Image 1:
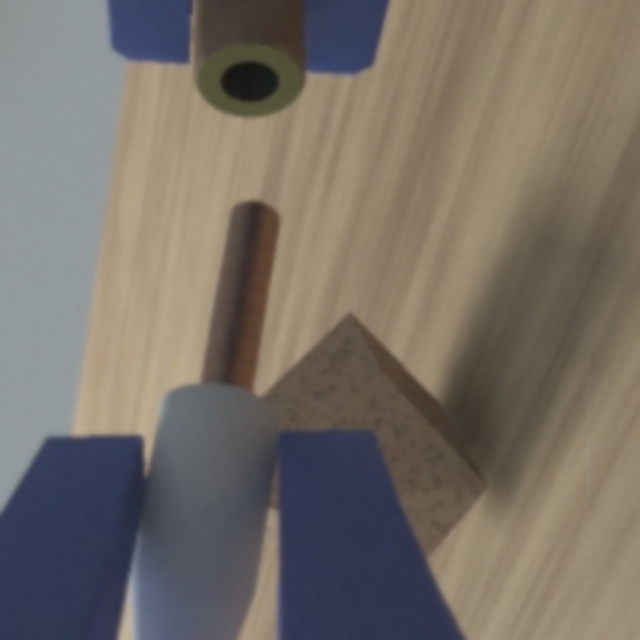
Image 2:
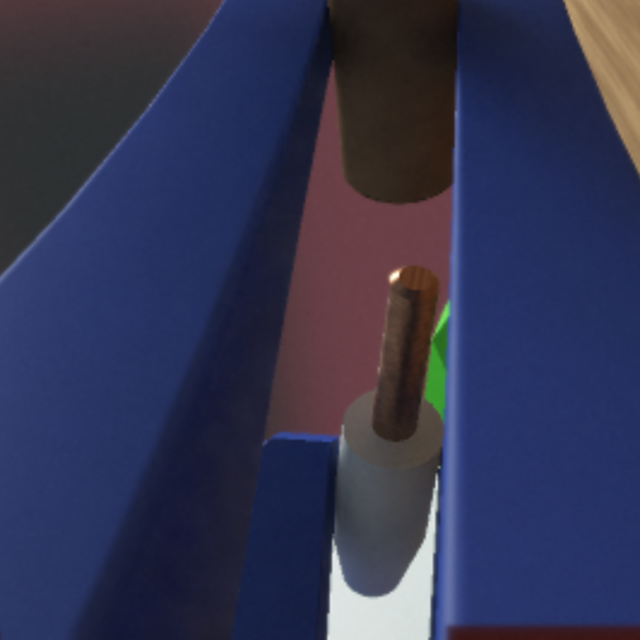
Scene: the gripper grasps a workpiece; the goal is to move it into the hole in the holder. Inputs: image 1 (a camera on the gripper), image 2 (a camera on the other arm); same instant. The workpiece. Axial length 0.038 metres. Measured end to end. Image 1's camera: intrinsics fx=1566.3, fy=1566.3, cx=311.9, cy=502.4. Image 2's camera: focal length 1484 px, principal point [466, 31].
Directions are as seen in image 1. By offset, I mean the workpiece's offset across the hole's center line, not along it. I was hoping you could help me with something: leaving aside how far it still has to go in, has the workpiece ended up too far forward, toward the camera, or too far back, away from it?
back
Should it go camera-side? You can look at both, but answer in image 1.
Yes.
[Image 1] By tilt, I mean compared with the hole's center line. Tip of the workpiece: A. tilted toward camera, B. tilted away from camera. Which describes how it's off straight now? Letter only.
A
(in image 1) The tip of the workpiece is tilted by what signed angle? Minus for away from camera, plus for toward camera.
+2°
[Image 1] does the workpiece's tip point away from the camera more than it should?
no
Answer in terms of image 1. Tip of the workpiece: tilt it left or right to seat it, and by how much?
Left by 9°
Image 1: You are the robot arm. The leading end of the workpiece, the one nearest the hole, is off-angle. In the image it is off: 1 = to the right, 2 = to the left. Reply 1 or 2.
1
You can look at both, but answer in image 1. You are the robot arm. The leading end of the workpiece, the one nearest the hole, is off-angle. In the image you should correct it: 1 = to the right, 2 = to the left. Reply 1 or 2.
2
